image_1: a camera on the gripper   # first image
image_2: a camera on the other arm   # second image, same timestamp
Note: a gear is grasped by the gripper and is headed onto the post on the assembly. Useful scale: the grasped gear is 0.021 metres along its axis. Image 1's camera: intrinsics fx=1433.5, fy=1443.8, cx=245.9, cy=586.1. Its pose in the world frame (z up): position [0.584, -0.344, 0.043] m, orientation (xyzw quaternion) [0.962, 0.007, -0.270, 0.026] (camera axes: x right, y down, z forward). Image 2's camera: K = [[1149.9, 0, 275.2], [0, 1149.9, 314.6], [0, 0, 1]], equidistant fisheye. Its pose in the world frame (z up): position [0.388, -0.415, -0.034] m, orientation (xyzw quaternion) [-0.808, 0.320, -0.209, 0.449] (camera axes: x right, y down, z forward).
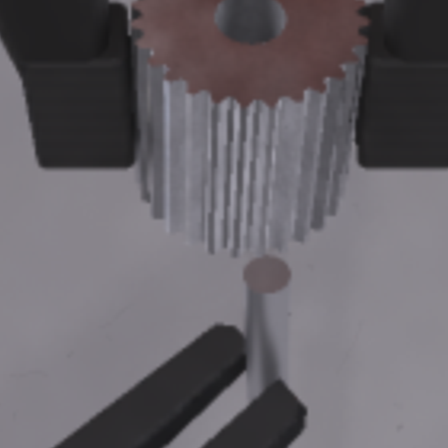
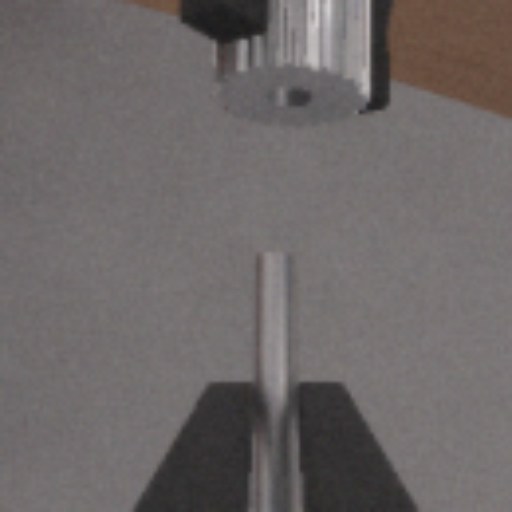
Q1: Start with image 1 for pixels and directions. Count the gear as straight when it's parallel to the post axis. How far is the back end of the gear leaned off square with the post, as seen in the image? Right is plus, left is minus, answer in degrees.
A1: 4°
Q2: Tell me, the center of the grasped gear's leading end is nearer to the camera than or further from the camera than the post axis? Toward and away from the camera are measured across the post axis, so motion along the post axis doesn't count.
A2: nearer
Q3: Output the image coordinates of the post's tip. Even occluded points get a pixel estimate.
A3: (266,274)
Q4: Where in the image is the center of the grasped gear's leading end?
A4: (241,173)
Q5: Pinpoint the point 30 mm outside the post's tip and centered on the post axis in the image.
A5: (264,90)
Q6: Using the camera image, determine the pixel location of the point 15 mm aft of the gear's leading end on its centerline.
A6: (247,66)
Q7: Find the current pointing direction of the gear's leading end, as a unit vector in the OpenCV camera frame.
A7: [-0.04, 0.45, 0.89]
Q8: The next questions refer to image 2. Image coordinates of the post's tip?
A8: (275,257)
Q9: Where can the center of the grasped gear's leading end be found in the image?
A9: (290,97)
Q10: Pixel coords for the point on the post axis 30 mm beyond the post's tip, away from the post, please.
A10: (275,61)
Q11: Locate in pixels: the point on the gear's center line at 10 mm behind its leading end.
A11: (292,35)
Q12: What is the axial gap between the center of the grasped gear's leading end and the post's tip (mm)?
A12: 22.5
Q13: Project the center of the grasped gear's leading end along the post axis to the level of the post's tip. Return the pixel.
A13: (290,249)
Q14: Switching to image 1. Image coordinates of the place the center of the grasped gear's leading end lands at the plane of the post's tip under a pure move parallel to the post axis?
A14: (245,303)
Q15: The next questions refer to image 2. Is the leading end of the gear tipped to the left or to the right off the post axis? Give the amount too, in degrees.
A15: 2 degrees left
